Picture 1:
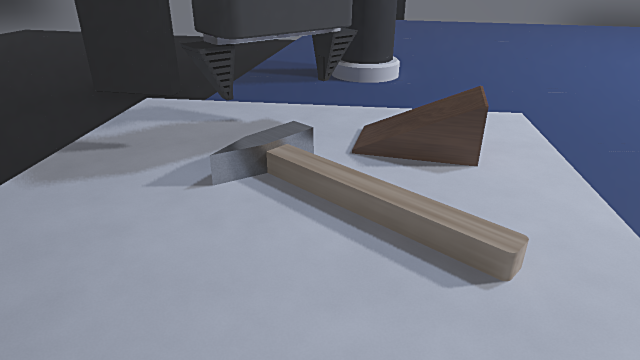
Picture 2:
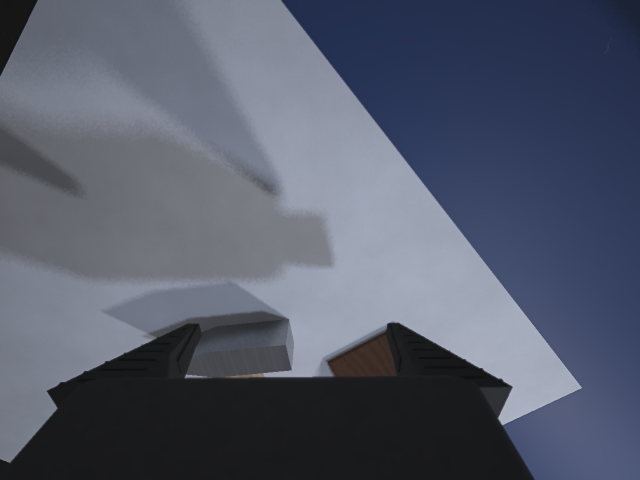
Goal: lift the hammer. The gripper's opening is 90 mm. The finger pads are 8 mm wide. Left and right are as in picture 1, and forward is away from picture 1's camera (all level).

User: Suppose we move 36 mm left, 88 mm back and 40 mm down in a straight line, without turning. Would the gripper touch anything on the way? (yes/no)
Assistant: yes
